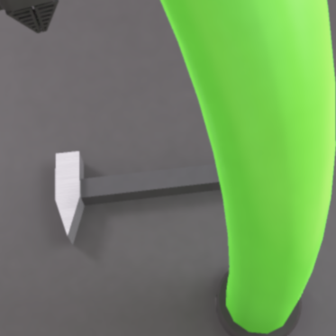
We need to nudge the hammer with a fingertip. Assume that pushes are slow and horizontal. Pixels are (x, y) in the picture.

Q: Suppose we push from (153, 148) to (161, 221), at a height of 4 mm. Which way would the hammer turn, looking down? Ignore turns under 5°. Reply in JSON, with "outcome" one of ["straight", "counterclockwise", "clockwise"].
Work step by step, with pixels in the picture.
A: In the picture, it goes mostly down.
The center of mass is at (81, 188). Projected to the push's height, it's at (82, 192).
The push's line passes right of the center of mass.
Pushing down, right of the center of mass, turns it clockwise.
Answer: {"outcome": "clockwise"}
